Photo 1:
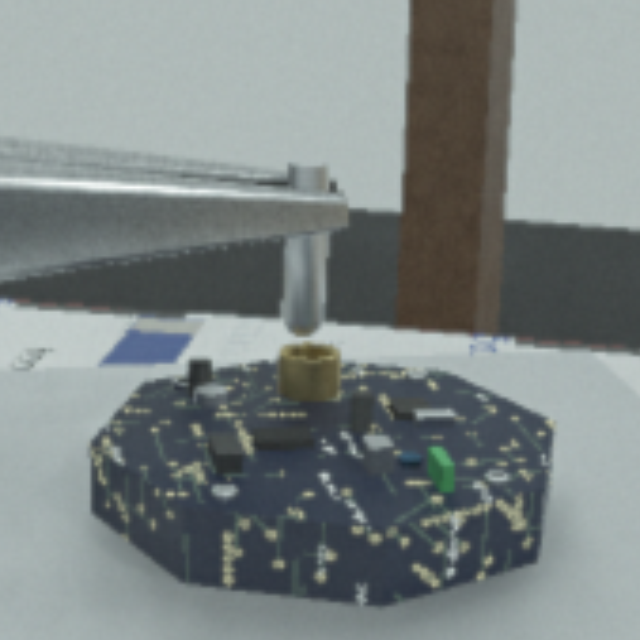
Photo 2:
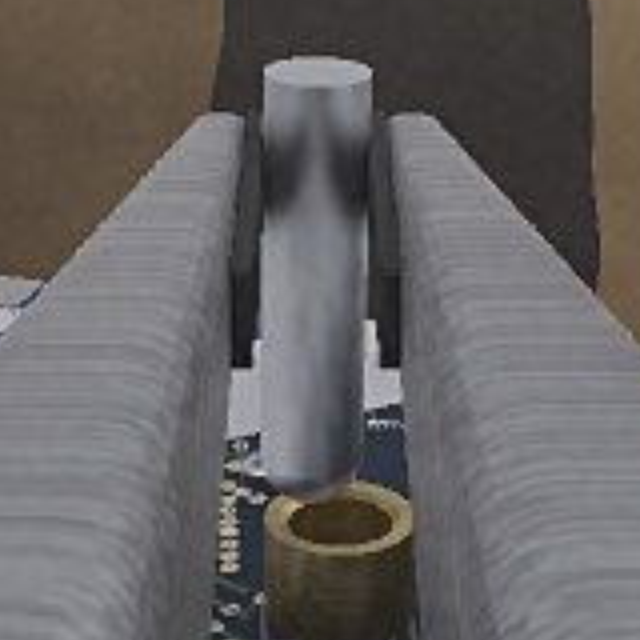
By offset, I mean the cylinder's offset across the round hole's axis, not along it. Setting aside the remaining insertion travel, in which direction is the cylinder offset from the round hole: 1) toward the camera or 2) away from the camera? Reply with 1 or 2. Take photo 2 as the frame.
1
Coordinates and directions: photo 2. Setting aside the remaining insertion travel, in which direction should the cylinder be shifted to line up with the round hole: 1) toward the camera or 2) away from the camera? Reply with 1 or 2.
2
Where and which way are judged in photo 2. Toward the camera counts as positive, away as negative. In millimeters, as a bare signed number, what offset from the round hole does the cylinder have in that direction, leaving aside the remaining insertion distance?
1.2
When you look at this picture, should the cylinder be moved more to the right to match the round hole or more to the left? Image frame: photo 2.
right
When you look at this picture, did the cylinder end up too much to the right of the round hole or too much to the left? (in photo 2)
left
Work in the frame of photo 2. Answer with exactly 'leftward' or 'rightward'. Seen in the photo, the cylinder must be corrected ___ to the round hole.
rightward
